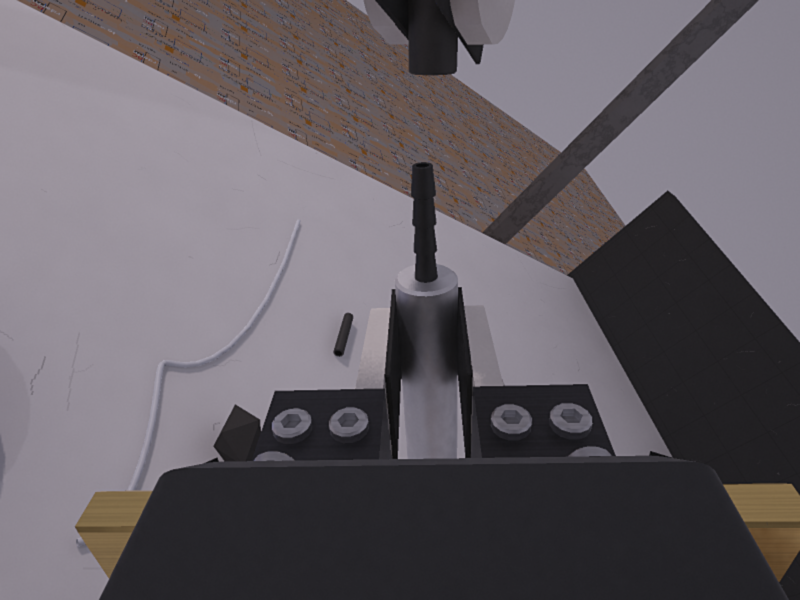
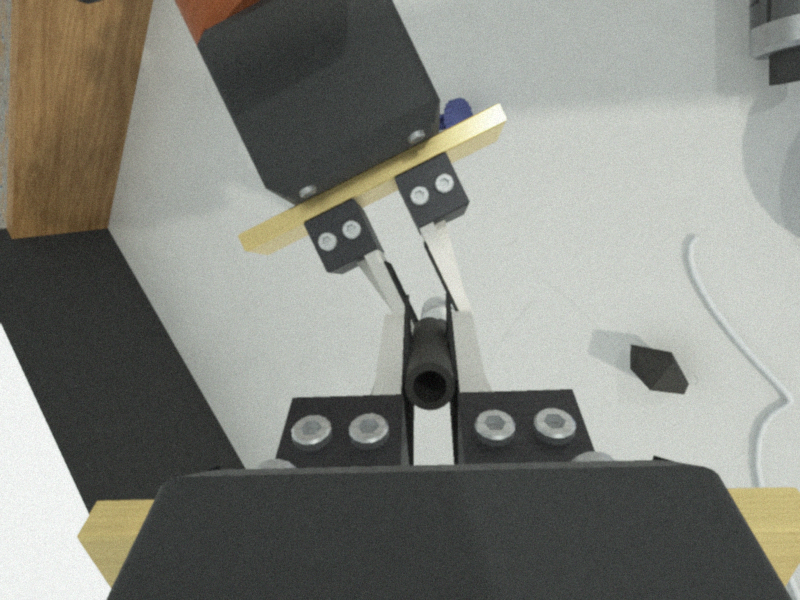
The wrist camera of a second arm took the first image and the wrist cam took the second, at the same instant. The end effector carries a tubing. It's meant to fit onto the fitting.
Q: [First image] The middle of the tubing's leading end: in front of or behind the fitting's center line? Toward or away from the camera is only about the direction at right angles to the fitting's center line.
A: in front
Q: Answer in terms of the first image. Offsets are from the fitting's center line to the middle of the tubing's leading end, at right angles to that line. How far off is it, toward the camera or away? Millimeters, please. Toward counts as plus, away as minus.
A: +3.1 mm
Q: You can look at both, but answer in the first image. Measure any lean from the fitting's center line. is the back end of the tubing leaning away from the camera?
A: yes
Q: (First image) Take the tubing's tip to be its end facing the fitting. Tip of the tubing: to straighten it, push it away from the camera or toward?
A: Away
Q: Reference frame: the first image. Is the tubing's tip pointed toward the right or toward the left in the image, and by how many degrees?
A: Toward the left, 2°
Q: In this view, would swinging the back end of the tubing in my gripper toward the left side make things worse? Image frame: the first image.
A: No
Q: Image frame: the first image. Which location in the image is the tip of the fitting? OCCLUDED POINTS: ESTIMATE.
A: [422, 165]
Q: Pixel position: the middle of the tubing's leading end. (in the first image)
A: [432, 73]
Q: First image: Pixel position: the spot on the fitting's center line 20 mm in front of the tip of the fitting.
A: [418, 35]
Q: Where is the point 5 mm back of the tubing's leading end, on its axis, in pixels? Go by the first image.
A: [433, 36]
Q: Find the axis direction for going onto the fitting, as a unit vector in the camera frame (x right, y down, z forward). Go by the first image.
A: [0.05, 0.84, 0.54]
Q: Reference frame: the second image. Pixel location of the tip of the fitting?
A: [442, 334]
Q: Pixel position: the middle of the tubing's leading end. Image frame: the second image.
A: [429, 332]
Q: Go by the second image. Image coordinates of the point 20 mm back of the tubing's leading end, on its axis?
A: [429, 354]
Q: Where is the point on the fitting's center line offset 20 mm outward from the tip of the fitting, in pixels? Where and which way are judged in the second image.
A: [444, 344]
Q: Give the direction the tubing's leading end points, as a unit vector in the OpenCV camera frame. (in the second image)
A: [0.05, -0.15, 0.99]
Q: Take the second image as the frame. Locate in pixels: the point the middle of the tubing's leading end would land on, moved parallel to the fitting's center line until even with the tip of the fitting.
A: [429, 326]
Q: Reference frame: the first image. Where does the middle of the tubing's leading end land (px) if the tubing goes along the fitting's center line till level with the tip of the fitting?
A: [434, 170]
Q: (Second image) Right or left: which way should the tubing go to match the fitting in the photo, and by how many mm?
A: Right, 3.2 mm
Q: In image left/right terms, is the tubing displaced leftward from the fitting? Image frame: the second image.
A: Yes
